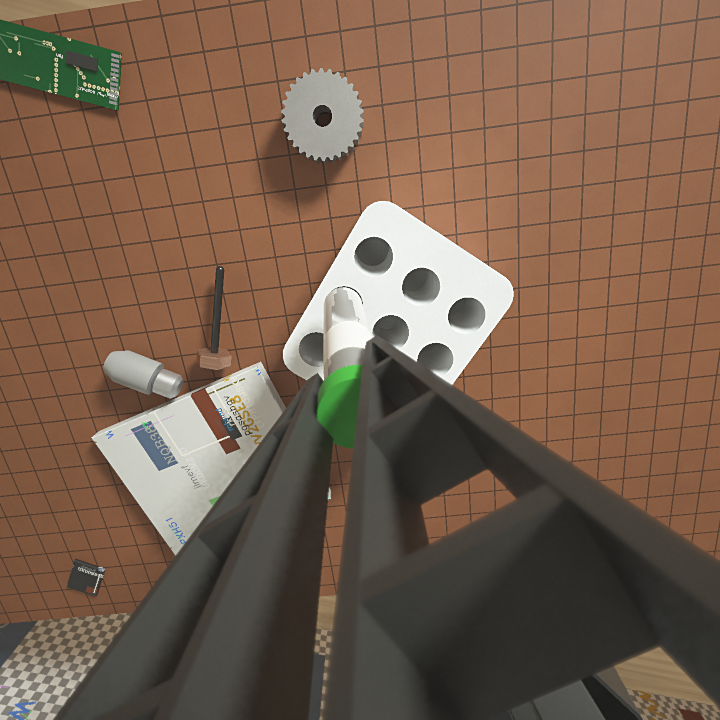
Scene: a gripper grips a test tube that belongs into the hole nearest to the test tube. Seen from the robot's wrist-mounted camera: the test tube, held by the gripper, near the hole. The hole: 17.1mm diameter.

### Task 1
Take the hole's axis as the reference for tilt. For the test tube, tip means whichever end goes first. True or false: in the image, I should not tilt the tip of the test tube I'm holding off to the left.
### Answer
True
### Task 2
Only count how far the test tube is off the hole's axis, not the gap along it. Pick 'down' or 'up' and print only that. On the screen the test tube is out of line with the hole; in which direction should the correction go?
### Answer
down
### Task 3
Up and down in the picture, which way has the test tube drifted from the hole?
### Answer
Up
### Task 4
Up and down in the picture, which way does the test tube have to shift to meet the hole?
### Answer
Down
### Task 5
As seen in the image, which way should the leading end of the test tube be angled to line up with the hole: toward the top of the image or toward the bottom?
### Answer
bottom
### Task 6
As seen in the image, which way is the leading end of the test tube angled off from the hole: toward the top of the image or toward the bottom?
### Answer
top
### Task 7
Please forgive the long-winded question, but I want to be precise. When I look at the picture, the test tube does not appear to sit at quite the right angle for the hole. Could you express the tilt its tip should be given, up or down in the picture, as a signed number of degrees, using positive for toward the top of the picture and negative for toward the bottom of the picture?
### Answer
-5°
